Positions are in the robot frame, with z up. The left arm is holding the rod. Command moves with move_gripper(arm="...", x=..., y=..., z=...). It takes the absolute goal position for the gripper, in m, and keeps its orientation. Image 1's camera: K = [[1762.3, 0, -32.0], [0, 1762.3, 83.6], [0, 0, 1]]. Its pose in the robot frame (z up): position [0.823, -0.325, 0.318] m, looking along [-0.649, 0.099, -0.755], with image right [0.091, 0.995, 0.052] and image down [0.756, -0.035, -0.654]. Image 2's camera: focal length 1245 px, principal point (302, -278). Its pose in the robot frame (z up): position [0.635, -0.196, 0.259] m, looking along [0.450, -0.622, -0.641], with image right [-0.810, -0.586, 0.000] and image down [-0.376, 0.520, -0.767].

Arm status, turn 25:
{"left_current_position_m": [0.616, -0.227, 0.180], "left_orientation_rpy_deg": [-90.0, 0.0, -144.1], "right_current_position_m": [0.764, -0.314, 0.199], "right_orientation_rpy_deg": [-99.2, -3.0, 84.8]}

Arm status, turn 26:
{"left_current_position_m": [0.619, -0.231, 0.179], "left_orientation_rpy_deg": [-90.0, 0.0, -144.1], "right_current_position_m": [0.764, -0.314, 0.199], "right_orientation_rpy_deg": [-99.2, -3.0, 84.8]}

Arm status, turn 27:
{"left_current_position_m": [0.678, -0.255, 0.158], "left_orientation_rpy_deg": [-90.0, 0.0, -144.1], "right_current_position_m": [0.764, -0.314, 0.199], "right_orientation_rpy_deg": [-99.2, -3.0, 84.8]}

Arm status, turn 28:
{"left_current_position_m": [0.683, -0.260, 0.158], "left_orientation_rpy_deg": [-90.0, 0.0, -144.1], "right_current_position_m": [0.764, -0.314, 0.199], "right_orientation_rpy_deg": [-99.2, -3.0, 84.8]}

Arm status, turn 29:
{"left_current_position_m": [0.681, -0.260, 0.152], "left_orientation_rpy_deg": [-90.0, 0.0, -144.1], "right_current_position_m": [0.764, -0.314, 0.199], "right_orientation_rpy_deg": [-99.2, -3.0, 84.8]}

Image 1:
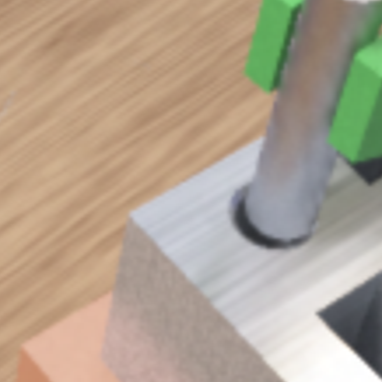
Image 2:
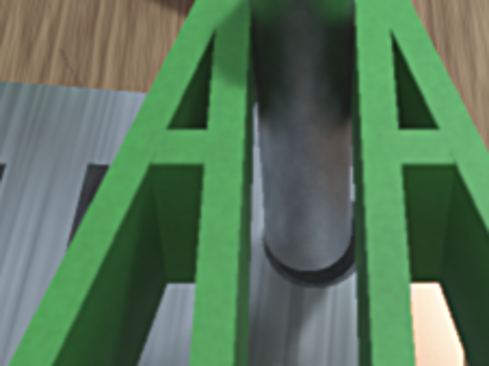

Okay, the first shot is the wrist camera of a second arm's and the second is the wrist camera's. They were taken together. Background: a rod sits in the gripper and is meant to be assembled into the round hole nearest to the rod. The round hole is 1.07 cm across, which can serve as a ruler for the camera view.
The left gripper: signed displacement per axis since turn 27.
[0.003, -0.005, -0.006]

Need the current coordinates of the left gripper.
[0.681, -0.260, 0.152]

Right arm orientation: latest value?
[-99.2, -3.0, 84.8]
